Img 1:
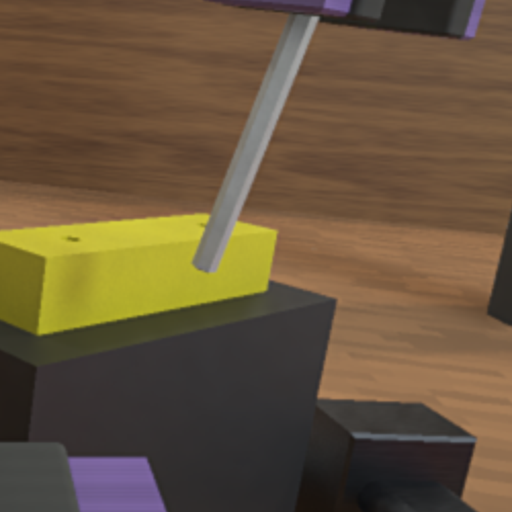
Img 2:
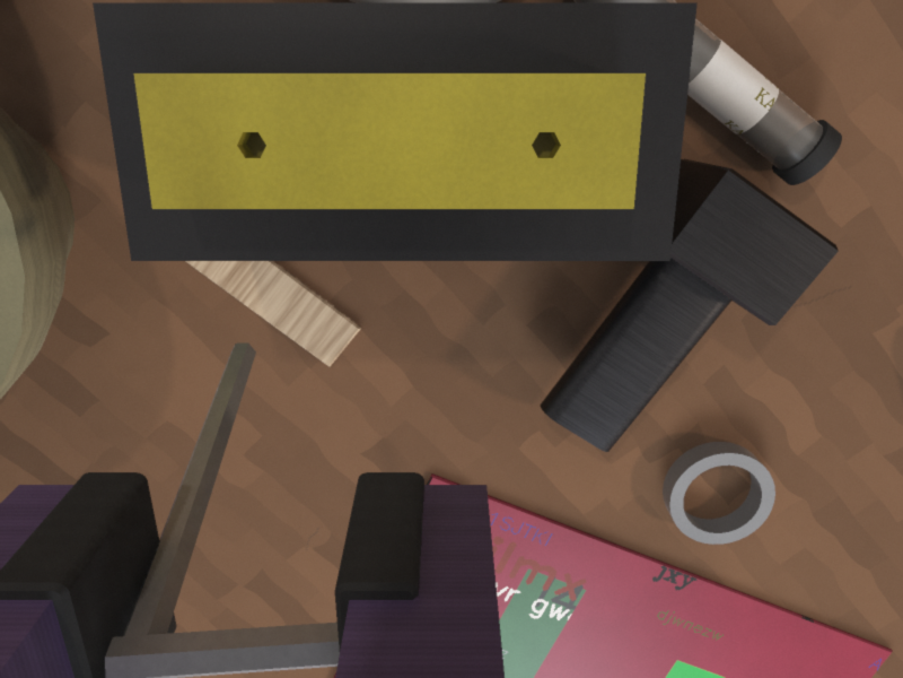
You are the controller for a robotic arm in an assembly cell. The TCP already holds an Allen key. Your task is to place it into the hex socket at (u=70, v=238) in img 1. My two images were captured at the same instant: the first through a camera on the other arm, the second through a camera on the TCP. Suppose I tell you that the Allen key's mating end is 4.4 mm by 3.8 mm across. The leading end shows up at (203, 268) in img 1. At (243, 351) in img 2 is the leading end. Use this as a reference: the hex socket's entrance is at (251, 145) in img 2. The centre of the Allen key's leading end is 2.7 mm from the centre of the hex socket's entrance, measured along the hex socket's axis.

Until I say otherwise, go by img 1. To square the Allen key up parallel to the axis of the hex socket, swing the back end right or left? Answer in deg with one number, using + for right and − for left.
-11.5
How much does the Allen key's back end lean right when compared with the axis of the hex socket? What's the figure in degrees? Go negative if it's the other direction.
11.5
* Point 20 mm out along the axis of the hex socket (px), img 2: (211, 152)
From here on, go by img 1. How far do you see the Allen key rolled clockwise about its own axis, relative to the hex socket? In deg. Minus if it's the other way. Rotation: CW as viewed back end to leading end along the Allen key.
0.0
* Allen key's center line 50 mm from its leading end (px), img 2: (164, 579)
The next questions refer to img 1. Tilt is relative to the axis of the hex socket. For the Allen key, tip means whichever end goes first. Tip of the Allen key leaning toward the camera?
No
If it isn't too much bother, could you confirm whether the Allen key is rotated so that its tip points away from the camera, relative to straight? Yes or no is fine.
Yes
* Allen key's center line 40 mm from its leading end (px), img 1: (292, 45)
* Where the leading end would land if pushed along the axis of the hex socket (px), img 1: (200, 283)
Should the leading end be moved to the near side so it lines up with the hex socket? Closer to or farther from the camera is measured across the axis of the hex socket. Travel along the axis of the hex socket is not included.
No
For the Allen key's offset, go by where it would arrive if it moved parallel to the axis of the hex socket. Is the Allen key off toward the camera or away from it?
toward
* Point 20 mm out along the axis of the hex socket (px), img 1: (82, 144)
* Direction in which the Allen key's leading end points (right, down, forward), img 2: [-0.08, -0.48, 0.87]
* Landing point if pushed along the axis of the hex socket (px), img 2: (248, 346)
